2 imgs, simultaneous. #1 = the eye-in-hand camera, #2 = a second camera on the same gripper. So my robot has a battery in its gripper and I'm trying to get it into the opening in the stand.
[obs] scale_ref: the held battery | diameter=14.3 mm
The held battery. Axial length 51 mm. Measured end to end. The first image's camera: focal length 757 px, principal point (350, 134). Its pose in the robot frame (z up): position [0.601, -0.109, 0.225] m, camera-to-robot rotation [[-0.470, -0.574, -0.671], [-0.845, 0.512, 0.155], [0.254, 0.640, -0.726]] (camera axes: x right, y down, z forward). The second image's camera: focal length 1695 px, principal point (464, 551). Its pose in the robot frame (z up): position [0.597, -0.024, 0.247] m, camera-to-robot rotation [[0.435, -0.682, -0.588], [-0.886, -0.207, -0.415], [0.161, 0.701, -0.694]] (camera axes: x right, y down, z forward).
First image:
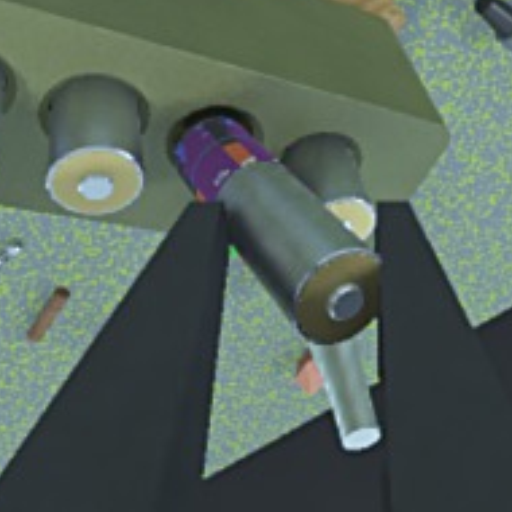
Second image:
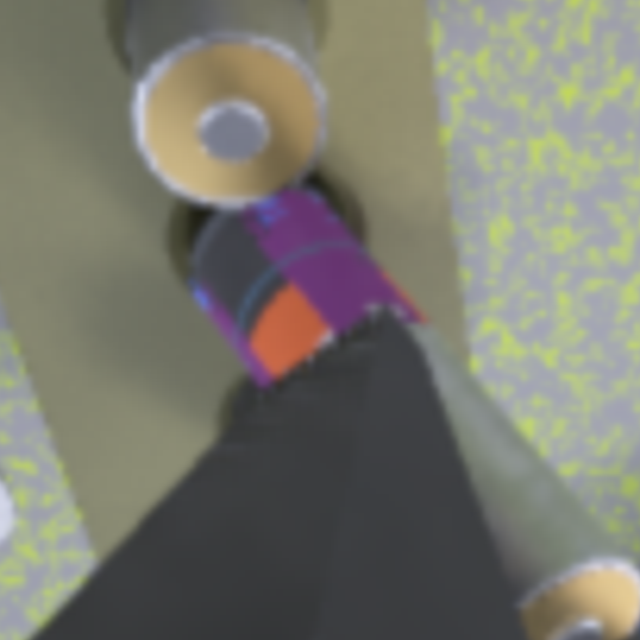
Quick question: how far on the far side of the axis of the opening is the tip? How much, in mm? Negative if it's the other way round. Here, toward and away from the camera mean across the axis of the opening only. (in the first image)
0

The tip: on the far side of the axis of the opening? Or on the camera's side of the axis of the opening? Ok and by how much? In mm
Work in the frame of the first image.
0 mm

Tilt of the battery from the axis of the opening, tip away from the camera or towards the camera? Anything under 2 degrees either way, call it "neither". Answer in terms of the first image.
away

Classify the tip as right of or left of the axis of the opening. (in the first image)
left

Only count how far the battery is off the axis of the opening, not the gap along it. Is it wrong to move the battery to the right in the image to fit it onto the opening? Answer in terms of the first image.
No

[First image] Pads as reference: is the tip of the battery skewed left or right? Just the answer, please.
left

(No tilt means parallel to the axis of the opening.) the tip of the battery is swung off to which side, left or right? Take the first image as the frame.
left

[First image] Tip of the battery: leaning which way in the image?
Left
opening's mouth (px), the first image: (215, 143)
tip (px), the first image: (212, 153)
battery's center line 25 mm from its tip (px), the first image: (266, 214)
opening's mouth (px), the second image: (267, 239)
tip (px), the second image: (262, 251)
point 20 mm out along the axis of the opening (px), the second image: (287, 381)
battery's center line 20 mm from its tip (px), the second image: (369, 387)
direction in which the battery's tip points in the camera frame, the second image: [-0.51, -0.65, 0.56]
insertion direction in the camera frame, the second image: [-0.16, -0.70, 0.69]
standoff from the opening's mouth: 2 mm
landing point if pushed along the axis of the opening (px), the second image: (260, 234)
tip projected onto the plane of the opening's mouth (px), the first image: (211, 144)

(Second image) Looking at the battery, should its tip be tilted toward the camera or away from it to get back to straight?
away

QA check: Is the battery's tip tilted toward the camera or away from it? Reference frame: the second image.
The tip is tilted 4° toward the camera.
